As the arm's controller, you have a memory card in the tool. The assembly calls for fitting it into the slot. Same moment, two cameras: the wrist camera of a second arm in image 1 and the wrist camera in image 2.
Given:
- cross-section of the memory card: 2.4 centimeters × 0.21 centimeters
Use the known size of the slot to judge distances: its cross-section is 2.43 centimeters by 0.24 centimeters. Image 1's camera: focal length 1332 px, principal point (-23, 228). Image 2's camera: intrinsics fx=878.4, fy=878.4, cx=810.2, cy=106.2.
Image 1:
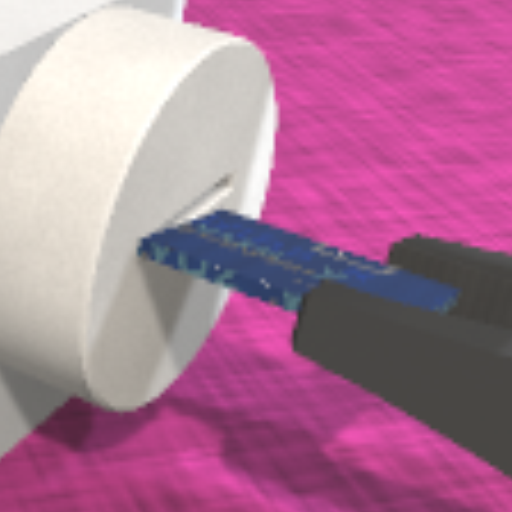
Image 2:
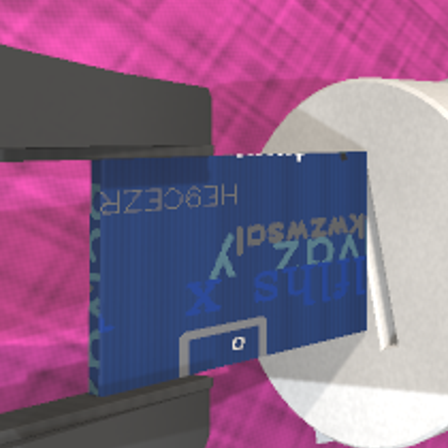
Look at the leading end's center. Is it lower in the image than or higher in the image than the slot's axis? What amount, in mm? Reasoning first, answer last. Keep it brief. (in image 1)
Leading end at (181, 229), slot at (190, 213)
Gap along the axis ≈ 0.2 mm
Pushed straight in, it lands at (180, 229)
Its miss has a component of 18.8 px down in the image
Scale that way ≈ 7.92 px/mm
Offset = 18.8 / 7.92 = 2.4 mm
=> lower, 2.4 mm

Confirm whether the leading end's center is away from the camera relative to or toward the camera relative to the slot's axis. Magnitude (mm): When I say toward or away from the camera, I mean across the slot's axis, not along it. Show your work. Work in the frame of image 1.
Image 1: leading end at (181, 229), slot at (190, 213)
Image 2: leading end at (362, 240), slot at (373, 255)
Let g be the gap along the axis, d the offset away from image 1's camera, and s the offset downward in image 1
s ≈ 2.4 mm
In image 1 it looks -0.4 mm out along the axis: 0.93 g + 0.36 d = -0.4
In image 2 it looks -2.3 mm across the axis (down is positive): 0.9 d - 0.43 s = -2.3
Solving: g = 0.1 mm, d = -1.4 mm
=> toward, 1.4 mm

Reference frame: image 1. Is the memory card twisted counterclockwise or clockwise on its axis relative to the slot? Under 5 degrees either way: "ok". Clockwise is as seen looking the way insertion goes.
clockwise
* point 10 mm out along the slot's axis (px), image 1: (262, 238)
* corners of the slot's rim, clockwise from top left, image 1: (144, 241), (234, 171), (232, 188), (142, 258)
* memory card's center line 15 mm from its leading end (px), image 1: (291, 269)
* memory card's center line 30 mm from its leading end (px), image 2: (116, 274)
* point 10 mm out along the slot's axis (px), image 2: (306, 266)
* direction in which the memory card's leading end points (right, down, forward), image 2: [0.38, 0.02, 0.93]
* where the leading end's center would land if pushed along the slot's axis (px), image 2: (363, 240)
